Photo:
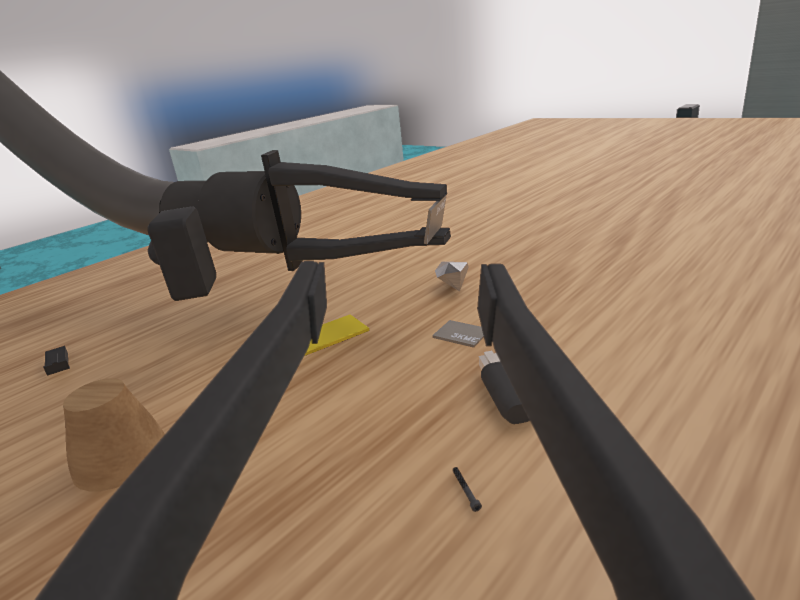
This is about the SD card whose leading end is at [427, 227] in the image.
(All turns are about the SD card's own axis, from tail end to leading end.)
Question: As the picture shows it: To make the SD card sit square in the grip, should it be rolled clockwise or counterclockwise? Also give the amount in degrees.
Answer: 14° counterclockwise
